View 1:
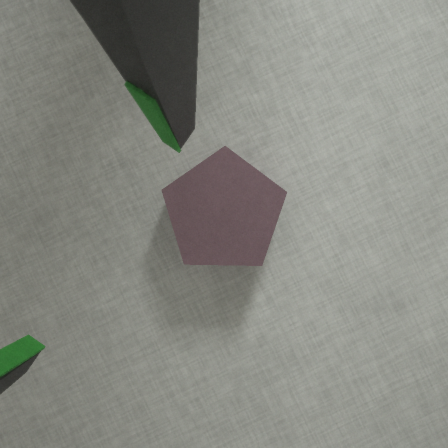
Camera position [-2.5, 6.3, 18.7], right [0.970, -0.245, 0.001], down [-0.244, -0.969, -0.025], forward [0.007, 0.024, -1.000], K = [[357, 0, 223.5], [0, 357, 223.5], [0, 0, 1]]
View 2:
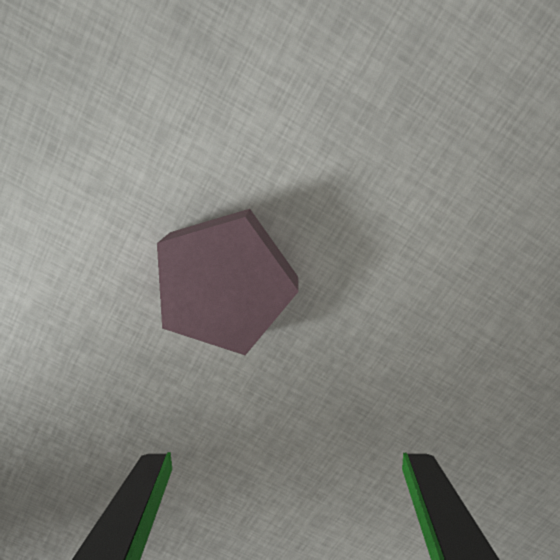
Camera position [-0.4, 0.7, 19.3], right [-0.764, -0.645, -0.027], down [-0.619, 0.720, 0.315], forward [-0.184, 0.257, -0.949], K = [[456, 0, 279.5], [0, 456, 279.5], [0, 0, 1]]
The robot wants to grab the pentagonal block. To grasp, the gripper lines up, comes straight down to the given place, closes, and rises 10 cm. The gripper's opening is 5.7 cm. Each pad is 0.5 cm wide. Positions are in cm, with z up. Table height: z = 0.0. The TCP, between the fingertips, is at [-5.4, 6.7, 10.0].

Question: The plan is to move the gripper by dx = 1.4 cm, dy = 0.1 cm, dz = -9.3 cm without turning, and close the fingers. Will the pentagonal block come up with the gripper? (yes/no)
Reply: no

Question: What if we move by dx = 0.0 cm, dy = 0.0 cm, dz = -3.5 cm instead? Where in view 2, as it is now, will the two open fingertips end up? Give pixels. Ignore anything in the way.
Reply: [199, 384] and [377, 384]
